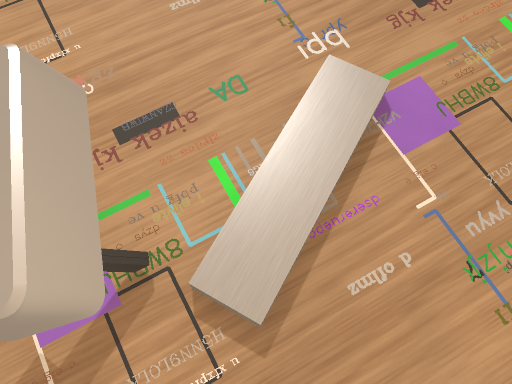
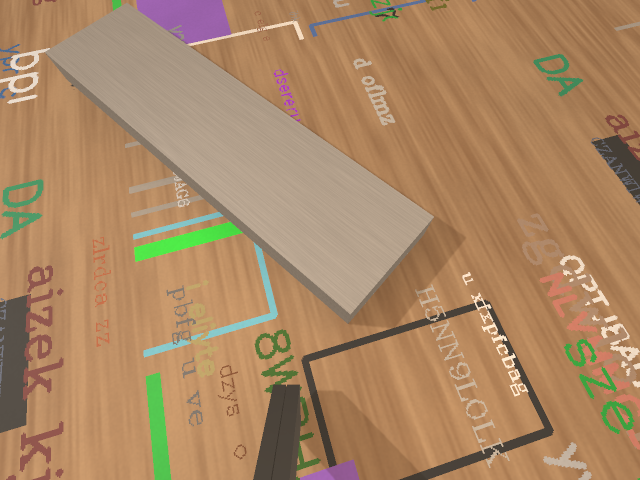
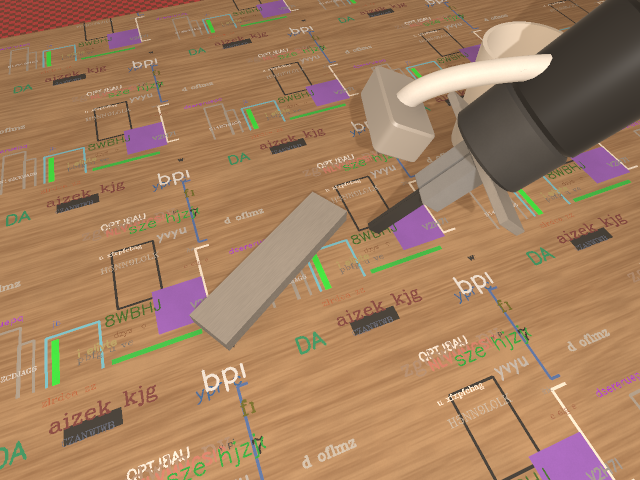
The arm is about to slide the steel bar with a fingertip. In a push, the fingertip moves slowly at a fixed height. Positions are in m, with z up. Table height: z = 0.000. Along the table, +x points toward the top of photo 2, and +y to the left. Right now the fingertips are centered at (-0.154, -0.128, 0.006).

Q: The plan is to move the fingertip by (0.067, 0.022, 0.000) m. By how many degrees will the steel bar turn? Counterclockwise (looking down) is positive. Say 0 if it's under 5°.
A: 10

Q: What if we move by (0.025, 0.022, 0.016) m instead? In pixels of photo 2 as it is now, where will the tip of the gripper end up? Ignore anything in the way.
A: (190, 284)

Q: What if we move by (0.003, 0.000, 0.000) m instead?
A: (288, 389)
